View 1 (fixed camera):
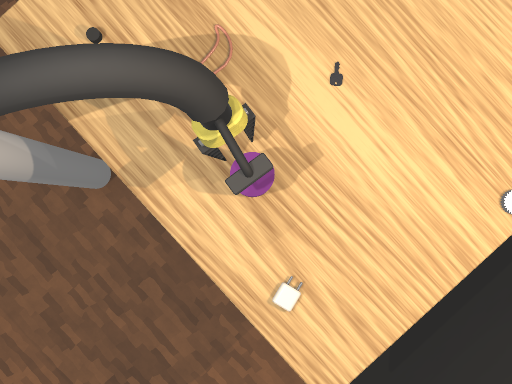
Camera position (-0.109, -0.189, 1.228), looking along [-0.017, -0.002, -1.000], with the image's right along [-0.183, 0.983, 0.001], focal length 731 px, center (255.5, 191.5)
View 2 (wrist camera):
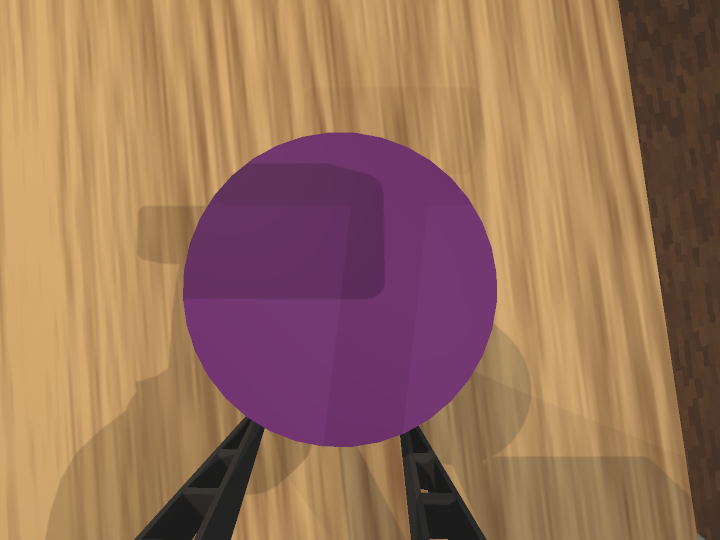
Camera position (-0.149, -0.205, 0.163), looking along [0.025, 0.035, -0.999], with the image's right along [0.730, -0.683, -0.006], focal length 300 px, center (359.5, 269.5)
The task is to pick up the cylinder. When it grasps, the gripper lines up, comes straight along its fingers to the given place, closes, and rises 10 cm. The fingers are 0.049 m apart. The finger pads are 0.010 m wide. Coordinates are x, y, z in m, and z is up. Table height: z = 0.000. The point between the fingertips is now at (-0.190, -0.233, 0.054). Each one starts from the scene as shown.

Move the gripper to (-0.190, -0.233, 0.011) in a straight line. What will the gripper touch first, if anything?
Nothing

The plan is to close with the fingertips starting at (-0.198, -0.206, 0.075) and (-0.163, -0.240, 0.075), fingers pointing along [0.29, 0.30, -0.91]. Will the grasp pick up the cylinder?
No.

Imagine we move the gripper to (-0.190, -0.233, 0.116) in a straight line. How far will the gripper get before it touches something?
All the way

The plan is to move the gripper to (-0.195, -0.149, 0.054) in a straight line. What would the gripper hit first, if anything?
The cylinder

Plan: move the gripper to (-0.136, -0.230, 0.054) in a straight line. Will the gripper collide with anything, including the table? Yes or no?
Yes

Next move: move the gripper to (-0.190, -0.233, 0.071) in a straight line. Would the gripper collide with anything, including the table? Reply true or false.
false
